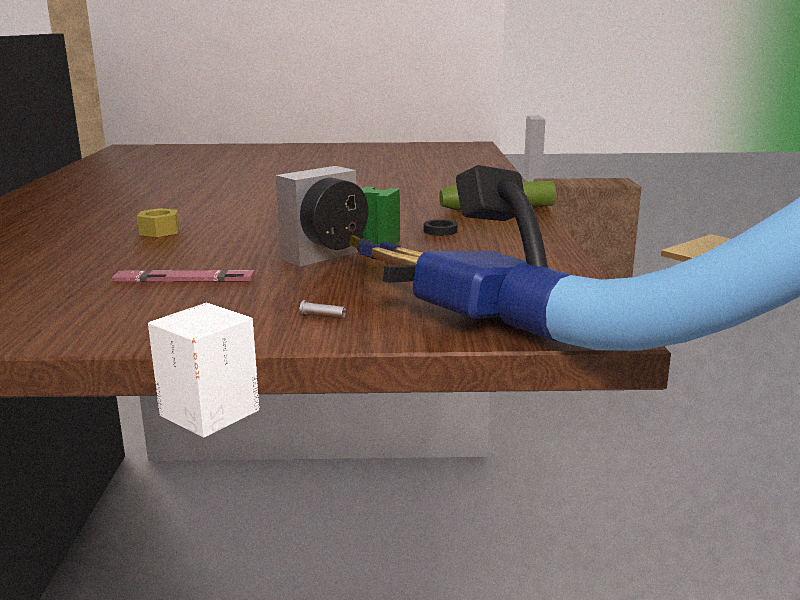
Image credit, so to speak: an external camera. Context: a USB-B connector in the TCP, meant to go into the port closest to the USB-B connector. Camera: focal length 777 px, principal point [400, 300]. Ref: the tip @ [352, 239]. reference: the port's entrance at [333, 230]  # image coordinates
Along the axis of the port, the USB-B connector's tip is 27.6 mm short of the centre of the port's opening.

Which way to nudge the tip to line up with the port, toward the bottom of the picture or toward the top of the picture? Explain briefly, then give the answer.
Tip at [352, 239], port at [333, 230]
Gap along the axis ≈ 27.6 mm
Pushed straight in, it lands at [333, 233]
Its miss has a component of 2.6 px toward the bottom of the picture
Scale that way ≈ 1.12 px/mm
Offset = 2.6 / 1.12 = 2.3 mm
Final answer: up
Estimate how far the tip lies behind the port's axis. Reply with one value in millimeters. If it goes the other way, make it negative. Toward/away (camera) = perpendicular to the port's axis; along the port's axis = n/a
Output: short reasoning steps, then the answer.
Tip at [352, 239], port at [333, 230]
Gap along the axis ≈ 27.6 mm
Pushed straight in, it lands at [333, 233]
Its miss has a component of 0.9 px away from the viewer
Scale that way ≈ 0.87 px/mm
Offset = 0.9 / 0.87 = 1.0 mm
Final answer: 1.0
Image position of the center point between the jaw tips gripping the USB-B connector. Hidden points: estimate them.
[374, 248]
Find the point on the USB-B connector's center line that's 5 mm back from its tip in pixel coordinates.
[356, 241]
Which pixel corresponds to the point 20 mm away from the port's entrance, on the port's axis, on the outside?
[347, 235]
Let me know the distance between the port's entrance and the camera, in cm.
69.8 cm
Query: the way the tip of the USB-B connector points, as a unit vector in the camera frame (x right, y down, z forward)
[-0.67, -0.40, 0.63]
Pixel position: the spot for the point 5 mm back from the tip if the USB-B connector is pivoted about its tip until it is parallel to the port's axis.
[356, 240]
